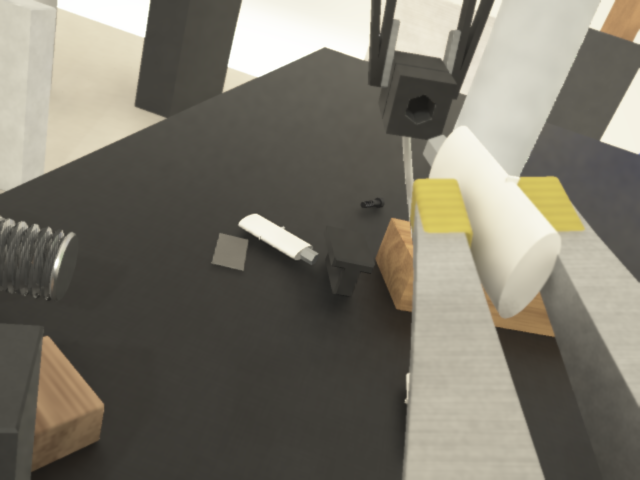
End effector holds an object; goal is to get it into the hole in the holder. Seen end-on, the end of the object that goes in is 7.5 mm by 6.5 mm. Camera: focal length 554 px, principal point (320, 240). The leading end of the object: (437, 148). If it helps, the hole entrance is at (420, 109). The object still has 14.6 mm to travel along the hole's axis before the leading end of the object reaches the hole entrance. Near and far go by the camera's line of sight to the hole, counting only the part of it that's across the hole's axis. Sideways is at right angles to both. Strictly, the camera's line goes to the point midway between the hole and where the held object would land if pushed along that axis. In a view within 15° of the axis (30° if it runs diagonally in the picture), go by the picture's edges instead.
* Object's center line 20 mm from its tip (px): (468, 191)
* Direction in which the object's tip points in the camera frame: [-0.16, -0.59, 0.79]
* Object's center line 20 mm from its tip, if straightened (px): (454, 189)

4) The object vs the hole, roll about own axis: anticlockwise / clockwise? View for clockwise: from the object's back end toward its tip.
Clockwise

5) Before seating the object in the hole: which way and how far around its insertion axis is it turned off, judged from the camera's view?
clockwise 5°

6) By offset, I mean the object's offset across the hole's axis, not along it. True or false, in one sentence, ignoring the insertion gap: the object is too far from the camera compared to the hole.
True, it is too far from the camera.

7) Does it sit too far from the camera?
Yes.

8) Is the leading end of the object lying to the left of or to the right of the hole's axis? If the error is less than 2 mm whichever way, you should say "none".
none

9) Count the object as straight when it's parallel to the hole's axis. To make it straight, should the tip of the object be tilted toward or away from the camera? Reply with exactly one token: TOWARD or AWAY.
AWAY

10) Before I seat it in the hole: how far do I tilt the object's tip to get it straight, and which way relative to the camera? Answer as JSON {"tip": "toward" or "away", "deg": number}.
{"tip": "away", "deg": 6}
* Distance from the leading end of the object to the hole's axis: 4.6 mm
